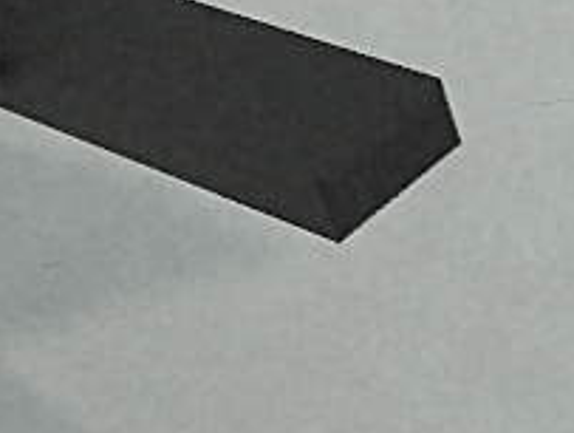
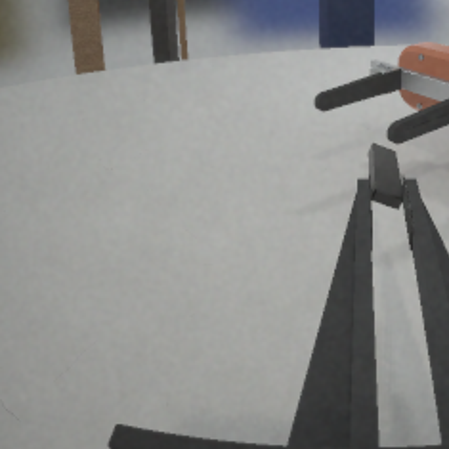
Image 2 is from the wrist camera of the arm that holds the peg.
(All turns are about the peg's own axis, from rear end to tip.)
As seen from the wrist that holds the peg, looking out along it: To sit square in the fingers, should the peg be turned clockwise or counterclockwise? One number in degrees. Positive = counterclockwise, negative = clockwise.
22
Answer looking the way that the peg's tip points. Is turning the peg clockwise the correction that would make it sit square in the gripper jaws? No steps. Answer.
no
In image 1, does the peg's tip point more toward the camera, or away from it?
toward
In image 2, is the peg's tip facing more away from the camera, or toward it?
away
